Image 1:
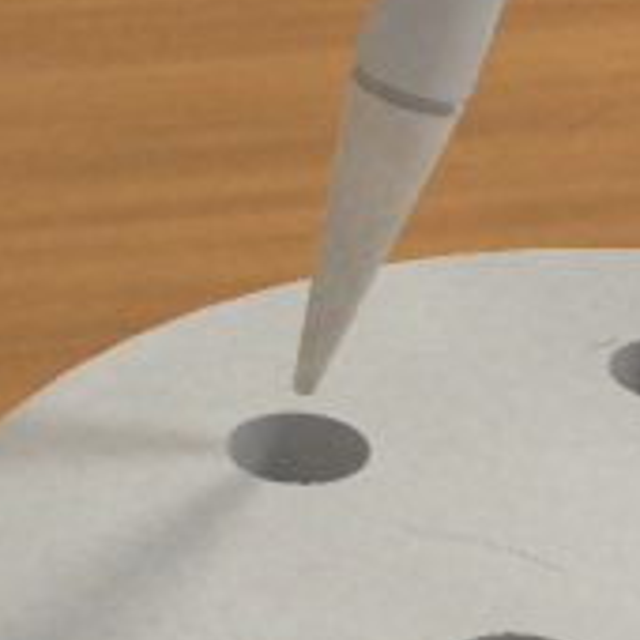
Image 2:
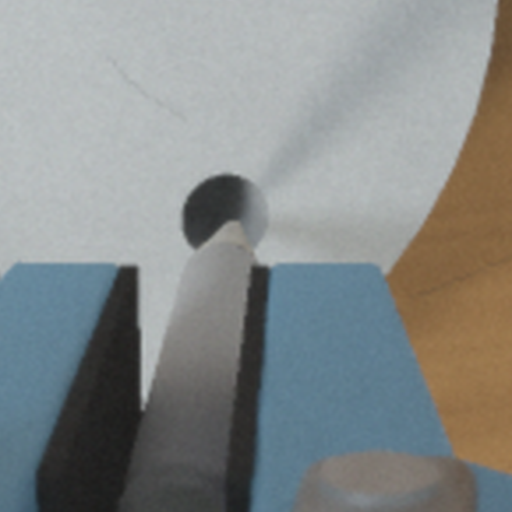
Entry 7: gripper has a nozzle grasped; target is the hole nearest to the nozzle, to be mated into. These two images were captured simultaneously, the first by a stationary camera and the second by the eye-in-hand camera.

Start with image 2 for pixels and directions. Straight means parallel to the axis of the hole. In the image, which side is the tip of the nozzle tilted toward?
Right
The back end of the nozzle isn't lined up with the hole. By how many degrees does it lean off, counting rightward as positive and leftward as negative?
-15.0°
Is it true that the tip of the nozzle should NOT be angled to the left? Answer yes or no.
no
